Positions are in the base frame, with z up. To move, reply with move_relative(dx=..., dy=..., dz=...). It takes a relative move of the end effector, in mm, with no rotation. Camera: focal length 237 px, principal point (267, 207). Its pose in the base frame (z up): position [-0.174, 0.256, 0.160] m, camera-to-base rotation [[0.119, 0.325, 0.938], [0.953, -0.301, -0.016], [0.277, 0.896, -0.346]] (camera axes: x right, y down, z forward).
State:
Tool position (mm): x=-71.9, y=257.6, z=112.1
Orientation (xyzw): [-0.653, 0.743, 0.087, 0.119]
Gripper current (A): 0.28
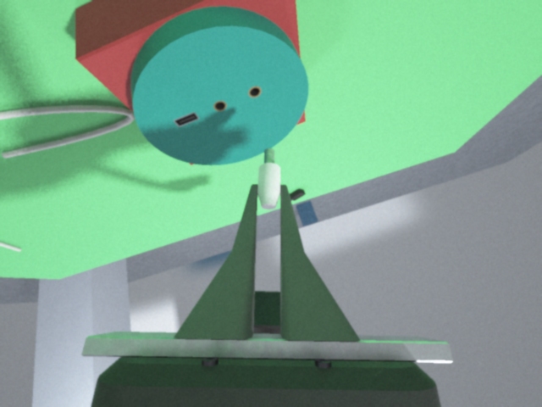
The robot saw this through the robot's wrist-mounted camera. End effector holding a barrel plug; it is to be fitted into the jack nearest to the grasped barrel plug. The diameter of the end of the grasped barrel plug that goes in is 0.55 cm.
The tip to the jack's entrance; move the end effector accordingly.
move_relative(dx=0.2, dy=2.9, dz=-39.4)
